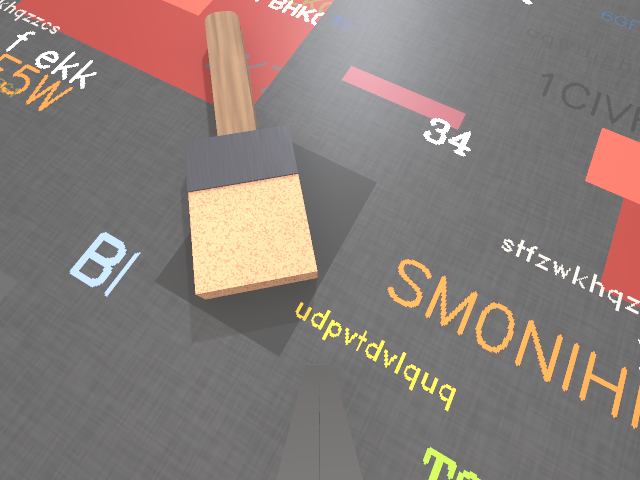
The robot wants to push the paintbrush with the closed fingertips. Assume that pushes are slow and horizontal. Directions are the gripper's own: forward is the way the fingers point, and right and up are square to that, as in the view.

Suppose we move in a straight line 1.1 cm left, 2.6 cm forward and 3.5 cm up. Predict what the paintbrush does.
It slides along with almost no turn.

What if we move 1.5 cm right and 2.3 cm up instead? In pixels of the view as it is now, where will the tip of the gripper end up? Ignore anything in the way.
(361, 315)

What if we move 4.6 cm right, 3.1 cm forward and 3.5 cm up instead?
(425, 253)

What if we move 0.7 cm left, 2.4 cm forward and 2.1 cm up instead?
(303, 288)

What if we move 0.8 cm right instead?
(341, 368)

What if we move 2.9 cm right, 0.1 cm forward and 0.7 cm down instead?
(394, 381)
